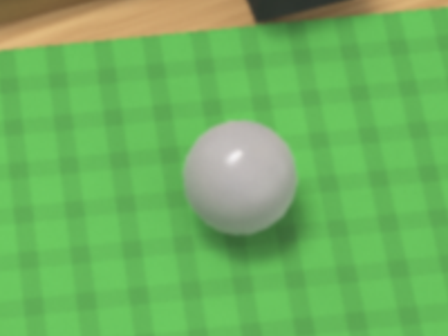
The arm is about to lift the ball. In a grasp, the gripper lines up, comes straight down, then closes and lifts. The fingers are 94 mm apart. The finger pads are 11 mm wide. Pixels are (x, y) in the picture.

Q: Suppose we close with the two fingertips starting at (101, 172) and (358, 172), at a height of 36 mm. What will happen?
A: It slips out of the fingers as they lift.
